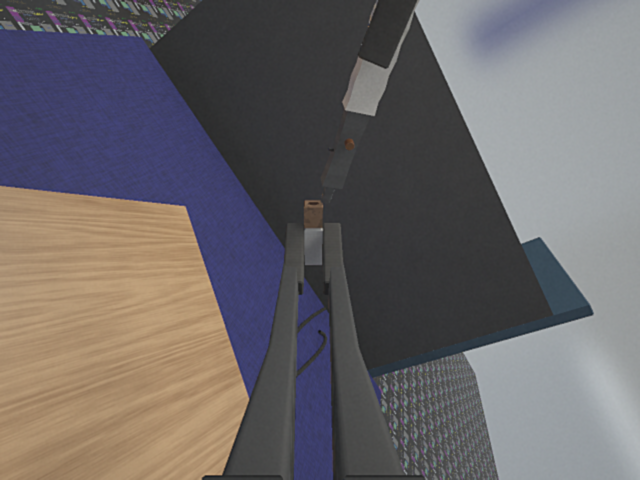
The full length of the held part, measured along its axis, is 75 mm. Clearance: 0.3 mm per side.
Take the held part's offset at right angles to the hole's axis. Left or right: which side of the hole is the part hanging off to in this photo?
right

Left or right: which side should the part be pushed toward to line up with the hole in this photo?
left

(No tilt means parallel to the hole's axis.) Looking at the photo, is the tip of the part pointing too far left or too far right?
It's pointing too far left.

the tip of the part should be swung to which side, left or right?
right

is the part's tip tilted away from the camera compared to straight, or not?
yes
